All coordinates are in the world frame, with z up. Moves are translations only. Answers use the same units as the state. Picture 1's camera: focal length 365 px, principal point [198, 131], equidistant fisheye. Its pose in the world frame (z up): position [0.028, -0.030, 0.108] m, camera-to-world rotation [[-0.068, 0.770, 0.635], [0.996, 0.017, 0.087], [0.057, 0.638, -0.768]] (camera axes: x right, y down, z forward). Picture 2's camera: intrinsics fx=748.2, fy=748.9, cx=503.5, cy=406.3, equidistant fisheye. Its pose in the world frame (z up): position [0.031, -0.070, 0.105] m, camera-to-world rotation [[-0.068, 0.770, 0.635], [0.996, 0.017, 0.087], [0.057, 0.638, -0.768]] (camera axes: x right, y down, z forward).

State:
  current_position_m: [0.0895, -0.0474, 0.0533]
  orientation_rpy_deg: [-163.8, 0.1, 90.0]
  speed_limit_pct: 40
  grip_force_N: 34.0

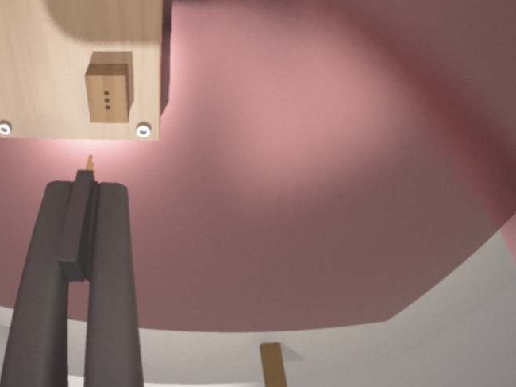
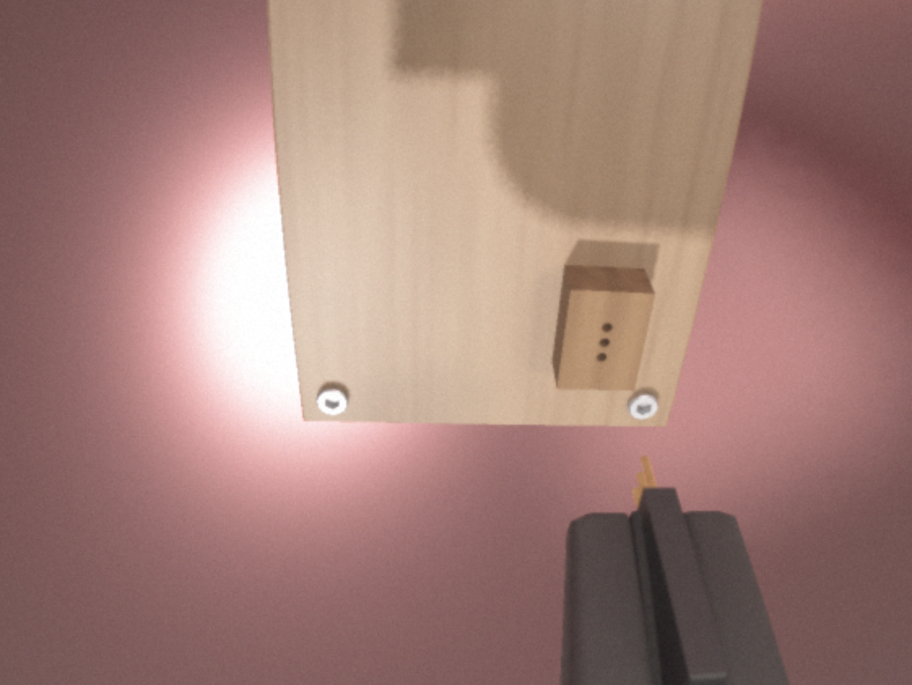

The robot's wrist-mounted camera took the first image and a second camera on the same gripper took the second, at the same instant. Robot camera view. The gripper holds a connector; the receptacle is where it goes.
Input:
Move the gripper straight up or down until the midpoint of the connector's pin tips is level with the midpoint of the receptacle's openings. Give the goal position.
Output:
[0.0895, -0.0474, 0.0273]
